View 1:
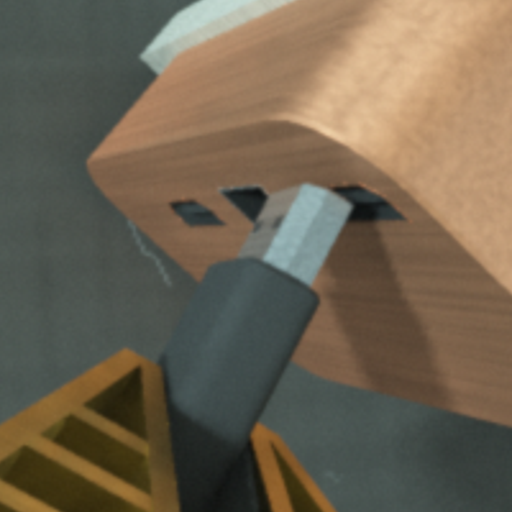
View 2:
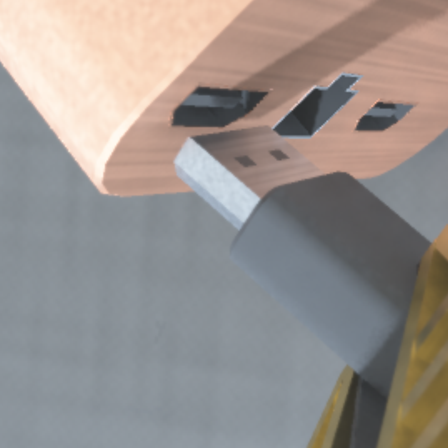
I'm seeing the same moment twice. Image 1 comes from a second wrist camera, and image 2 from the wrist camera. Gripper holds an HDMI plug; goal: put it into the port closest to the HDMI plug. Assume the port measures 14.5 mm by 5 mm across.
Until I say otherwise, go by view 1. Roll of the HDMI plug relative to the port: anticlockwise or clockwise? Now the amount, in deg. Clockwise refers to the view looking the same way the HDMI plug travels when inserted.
6° anticlockwise

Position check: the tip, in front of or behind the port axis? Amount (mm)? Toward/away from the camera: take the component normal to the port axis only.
0.9 mm behind

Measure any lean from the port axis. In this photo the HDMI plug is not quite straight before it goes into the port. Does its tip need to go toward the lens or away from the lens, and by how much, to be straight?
Away from the lens, 3°

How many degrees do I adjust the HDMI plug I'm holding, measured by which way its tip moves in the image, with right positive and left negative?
10°
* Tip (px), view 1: (307, 198)
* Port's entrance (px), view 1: (352, 204)
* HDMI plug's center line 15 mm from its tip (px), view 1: (235, 333)
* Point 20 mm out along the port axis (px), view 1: (224, 364)
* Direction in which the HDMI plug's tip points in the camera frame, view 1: [0.48, -0.87, 0.13]
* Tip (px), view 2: (216, 148)
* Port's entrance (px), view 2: (216, 107)
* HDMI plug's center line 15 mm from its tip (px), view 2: (337, 253)
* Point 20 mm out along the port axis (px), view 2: (356, 281)
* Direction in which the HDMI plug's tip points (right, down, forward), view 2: [-0.74, -0.61, 0.28]
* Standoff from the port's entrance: 2.0 mm
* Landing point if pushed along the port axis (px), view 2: (203, 132)
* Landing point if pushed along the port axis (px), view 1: (319, 183)
